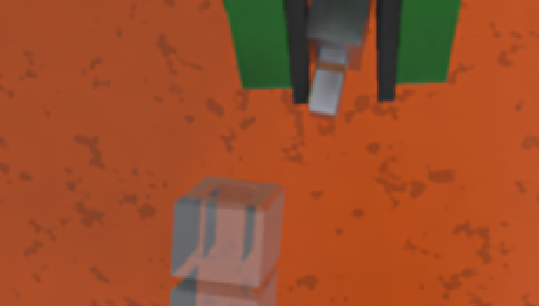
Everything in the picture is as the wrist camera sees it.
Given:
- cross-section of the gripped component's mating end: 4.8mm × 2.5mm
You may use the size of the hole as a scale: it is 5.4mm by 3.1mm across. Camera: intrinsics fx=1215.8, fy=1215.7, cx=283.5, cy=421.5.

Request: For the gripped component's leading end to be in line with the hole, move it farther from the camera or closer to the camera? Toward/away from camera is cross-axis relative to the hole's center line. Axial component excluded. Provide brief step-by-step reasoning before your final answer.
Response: Leading end at (322, 116), hole at (232, 190)
Gap along the axis ≈ 4.5 mm
Pushed straight in, it lands at (317, 169)
Its miss has a component of 26.8 px farther from the camera
Scale that way ≈ 2.61 px/mm
Offset = 26.8 / 2.61 = 10.3 mm
Final answer: closer

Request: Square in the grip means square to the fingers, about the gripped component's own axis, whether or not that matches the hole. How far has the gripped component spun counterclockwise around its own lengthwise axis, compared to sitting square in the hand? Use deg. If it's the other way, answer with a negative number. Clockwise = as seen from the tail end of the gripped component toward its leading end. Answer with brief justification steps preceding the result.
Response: Across its leading end, its midline runs from (309, 114) to (335, 118)
Square in the fingers, that would run from (309, 113) to (335, 118)
So it's rolled about 1° clockwise
Final answer: -1

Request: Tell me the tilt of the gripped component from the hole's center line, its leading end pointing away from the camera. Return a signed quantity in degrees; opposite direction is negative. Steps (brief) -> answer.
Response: If it were straight, the gripped component would be seen about 81° from end-on
It's seen about 98° from end-on
Its tail end leans 98 - 81 = 17° farther from the camera, so its leading end points closer to the camera
Final answer: -17

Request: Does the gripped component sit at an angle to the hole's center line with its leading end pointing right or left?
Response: left

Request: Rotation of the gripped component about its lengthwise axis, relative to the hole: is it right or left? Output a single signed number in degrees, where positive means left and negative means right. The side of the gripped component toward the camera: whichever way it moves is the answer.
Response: -4

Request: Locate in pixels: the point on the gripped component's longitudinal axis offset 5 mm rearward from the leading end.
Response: (333, 56)

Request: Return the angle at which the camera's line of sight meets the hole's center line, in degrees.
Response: 77°

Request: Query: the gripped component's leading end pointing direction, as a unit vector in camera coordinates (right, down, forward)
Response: [-0.18, 0.98, 0.11]

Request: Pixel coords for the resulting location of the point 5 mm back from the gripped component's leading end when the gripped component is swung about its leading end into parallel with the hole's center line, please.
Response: (327, 55)
